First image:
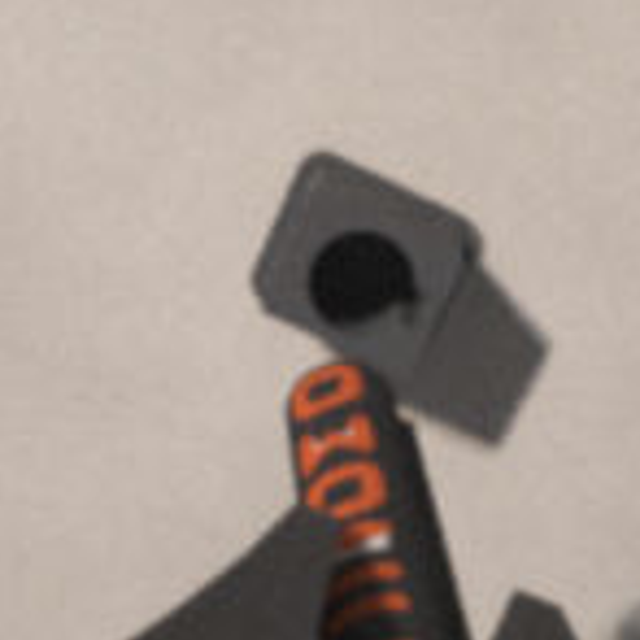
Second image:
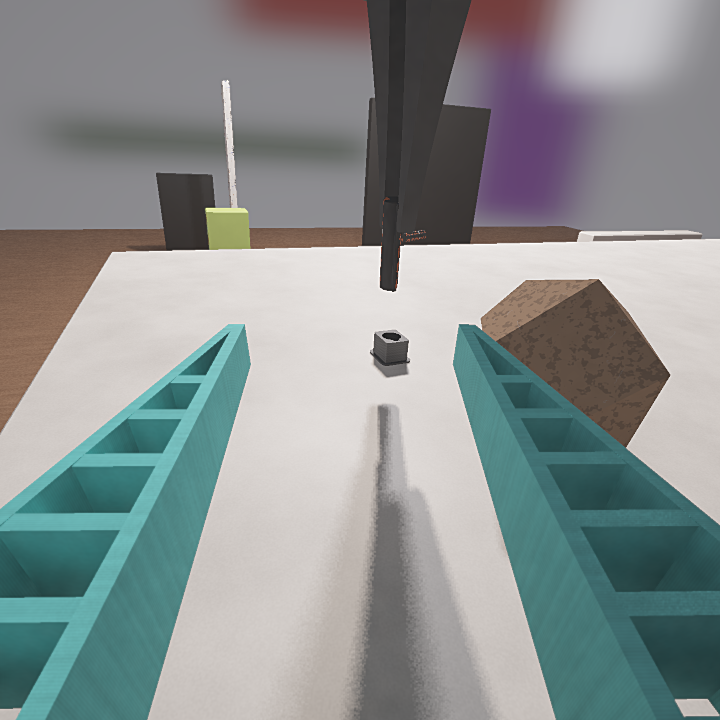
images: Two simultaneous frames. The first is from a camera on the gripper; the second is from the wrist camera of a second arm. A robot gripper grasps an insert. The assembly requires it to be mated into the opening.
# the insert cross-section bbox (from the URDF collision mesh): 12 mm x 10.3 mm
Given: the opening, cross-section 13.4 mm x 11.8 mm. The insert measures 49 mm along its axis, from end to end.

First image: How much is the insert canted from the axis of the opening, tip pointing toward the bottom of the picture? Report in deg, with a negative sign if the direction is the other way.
-10
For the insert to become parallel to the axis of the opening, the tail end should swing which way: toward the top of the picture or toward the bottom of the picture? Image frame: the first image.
up
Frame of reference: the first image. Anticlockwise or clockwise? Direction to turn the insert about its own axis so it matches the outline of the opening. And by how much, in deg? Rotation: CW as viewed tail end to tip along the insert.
3 degrees clockwise
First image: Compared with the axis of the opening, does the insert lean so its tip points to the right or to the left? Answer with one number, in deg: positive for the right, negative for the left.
-6
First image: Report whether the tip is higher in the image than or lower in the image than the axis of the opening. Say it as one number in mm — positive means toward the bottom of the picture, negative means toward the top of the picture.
5.1
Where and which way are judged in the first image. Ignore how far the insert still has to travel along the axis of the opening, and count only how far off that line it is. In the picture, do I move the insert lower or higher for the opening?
Move it higher in the picture.
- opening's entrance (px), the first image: (361, 284)
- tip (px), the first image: (340, 410)
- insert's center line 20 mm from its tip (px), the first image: (361, 516)
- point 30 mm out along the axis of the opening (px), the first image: (356, 353)
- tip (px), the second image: (388, 286)
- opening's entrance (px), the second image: (391, 336)
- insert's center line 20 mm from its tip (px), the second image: (390, 253)
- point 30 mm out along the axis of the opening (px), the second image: (395, 287)
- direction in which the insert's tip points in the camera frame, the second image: [-0.02, 0.79, 0.61]
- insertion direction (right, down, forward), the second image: [-0.05, 0.90, 0.43]
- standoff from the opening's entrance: 31.2 mm
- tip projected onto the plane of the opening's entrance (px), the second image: (384, 337)
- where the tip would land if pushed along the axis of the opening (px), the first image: (348, 330)
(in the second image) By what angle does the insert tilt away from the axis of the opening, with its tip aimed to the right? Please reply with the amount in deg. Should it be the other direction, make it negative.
1
